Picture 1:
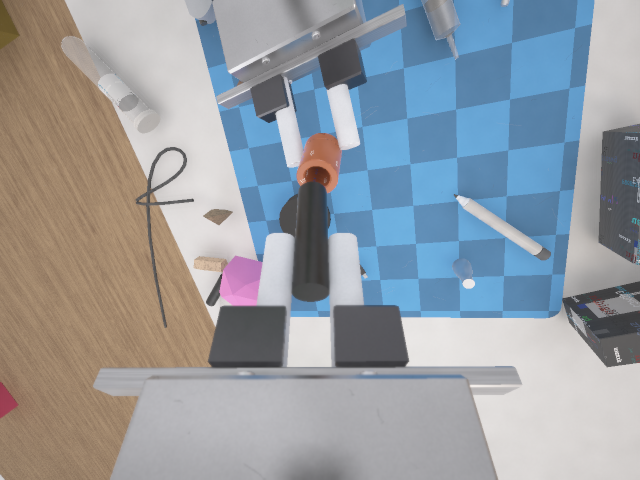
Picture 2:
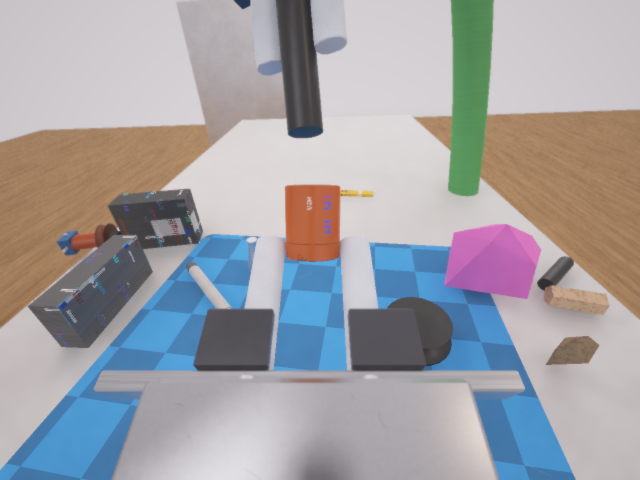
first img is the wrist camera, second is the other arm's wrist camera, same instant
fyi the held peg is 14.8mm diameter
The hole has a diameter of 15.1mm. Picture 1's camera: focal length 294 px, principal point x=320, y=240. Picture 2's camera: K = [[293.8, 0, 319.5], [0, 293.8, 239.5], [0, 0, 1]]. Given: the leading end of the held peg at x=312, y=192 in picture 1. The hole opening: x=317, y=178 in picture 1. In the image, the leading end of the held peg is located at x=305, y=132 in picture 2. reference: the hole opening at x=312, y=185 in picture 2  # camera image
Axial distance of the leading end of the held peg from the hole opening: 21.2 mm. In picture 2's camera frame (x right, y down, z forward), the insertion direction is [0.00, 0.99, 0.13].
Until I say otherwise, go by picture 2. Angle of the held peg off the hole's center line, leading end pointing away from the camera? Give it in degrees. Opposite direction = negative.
-6
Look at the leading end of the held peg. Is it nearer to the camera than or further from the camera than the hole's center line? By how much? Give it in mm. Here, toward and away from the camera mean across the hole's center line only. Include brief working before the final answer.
Picture 2: leading end at x=305, y=132, hole at x=312, y=185
Picture 1: leading end at x=312, y=192, hole at x=317, y=178
Let g be the gap along the axis, d the offset away from picture 2's camera, and s the offset to the right in picture 2
s ≈ -2.9 mm
In picture 2 it looks 21.5 mm out along the axis: 1.0 g - 0.05 d = 21.5
In picture 1 it looks 7.6 mm out along the axis: 0.58 g + 0.65 d + 0.49 s = 7.6
Solving: g = 21.2 mm, d = -5.1 mm
Final answer: nearer, 5.1 mm
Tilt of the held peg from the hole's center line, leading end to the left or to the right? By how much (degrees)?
right, 5°
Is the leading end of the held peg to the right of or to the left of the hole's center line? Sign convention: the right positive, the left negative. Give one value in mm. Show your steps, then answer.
Leading end at x=305, y=132, hole at x=312, y=185
Gap along the axis ≈ 21.2 mm
Pushed straight in, it lands at x=305, y=185
Its miss has a component of 6.8 px to the left
Scale that way ≈ 2.33 px/mm
Offset = 6.8 / 2.33 = 2.9 mm
Final answer: -2.9
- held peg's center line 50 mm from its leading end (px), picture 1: x=310, y=274
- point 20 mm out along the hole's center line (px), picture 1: x=312, y=200
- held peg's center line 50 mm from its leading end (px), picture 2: x=294, y=9
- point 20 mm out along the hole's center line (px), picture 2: x=312, y=138
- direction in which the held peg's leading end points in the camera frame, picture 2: [0.09, 1.00, 0.02]
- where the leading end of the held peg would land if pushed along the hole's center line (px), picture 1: x=317, y=169
